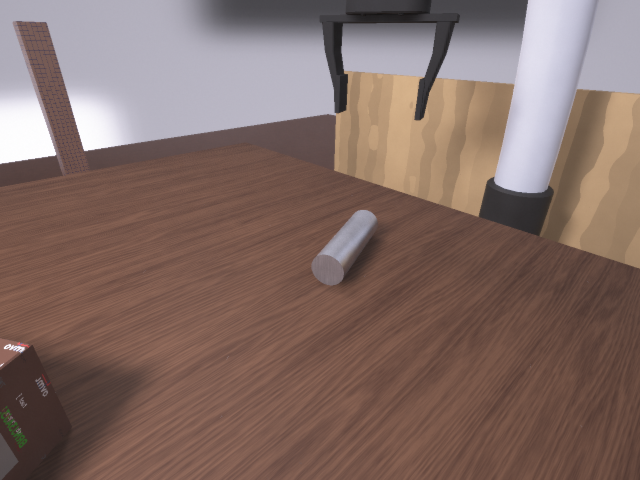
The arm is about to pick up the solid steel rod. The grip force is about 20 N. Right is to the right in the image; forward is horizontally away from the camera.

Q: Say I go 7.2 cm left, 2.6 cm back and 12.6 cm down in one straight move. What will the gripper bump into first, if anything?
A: The solid steel rod
